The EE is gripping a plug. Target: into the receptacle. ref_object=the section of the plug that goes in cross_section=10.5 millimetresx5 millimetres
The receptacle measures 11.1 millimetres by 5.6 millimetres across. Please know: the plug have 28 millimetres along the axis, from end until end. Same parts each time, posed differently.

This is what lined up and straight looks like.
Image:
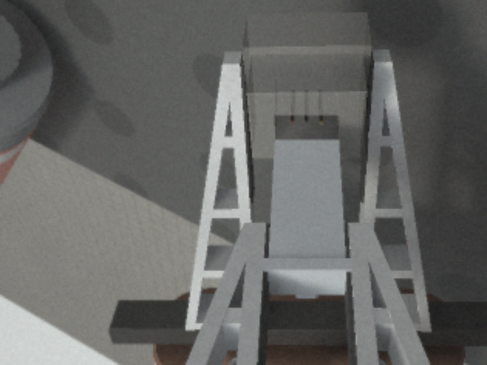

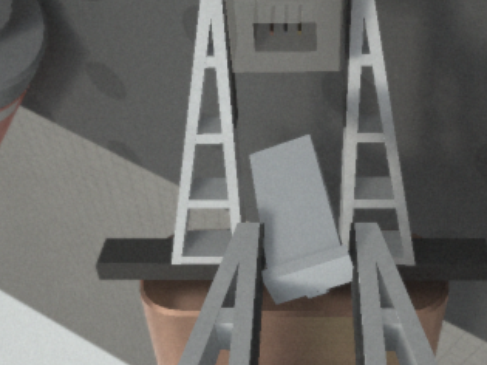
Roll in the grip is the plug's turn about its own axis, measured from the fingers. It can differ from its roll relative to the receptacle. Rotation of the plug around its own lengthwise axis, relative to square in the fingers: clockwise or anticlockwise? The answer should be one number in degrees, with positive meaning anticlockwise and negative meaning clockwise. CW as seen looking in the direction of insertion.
16

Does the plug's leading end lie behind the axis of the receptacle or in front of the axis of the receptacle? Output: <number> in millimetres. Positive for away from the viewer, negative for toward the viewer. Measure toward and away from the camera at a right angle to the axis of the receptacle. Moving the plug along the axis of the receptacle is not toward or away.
10.8

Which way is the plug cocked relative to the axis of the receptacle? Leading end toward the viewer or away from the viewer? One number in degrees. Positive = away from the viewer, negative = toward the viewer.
3
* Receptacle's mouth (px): (285, 37)
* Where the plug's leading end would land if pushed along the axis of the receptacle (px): (286, 89)

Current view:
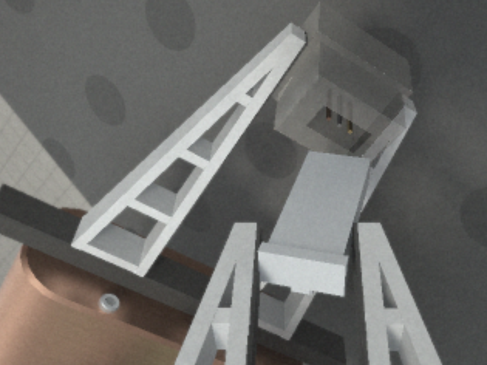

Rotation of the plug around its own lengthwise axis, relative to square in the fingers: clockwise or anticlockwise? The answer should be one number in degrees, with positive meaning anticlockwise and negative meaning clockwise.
-1

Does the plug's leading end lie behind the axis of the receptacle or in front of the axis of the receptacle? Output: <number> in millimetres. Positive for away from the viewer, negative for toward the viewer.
-1.8

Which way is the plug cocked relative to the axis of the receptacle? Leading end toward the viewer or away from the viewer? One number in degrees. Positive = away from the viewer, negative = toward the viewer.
8
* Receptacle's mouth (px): (339, 130)
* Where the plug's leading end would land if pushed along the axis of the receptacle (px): (339, 122)

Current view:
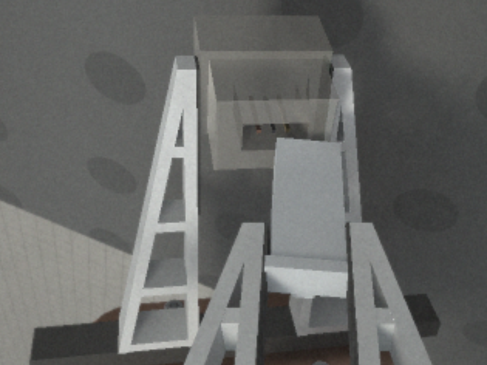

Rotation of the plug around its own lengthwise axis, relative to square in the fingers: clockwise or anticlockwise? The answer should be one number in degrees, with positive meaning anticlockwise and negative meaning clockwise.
-7

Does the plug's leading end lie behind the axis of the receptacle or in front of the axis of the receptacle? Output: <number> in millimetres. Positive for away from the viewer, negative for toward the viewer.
2.7

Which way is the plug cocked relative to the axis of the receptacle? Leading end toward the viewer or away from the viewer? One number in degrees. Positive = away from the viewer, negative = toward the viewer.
4
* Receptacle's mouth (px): (275, 137)
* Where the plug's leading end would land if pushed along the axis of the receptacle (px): (303, 140)

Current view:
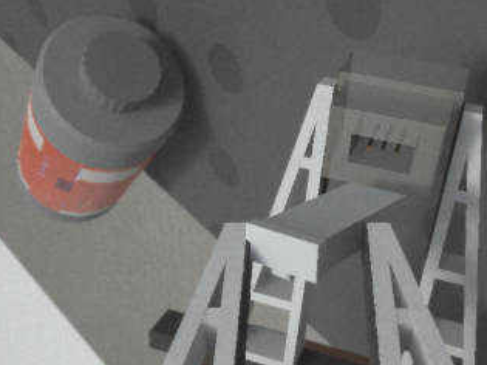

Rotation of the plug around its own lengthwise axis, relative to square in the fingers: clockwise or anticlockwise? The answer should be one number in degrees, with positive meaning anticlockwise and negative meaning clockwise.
-4

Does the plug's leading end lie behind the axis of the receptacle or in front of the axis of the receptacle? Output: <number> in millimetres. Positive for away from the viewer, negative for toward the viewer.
4.7

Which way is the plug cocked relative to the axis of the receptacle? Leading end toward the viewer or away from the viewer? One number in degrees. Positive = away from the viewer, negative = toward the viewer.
9
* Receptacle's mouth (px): (380, 154)
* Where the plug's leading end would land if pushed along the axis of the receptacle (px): (385, 180)

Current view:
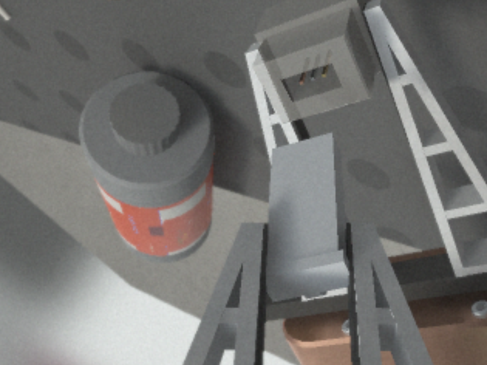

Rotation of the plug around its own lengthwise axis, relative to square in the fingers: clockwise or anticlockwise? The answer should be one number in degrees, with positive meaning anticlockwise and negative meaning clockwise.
19

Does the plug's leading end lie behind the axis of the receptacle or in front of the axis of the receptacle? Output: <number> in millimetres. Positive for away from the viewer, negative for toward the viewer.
-3.2

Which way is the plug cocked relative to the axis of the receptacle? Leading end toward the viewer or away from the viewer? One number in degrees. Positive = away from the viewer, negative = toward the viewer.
0
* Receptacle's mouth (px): (311, 83)
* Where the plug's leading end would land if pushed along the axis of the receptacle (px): (325, 72)

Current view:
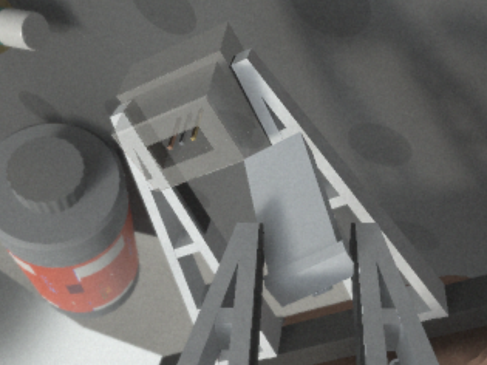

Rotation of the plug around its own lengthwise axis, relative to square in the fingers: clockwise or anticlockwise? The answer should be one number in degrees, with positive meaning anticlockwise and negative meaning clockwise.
24

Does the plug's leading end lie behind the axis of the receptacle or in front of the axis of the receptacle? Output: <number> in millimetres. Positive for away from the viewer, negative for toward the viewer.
-7.2
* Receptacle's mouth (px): (179, 148)
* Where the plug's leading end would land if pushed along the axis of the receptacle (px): (279, 136)

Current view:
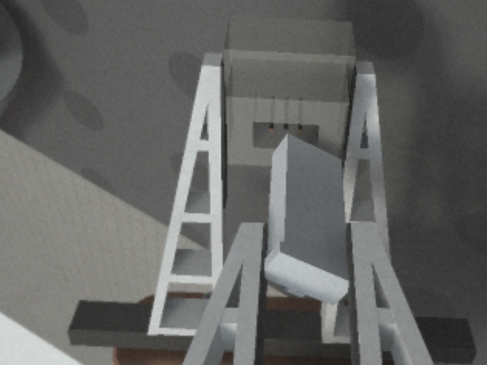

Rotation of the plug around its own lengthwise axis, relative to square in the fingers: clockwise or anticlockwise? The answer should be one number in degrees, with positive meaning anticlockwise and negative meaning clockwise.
-32

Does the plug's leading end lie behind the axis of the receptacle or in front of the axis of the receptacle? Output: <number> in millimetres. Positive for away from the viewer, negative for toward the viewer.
1.7

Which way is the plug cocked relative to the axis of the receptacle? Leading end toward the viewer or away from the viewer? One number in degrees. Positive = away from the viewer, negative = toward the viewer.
3
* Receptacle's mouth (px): (285, 136)
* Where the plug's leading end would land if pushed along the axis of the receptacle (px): (307, 144)
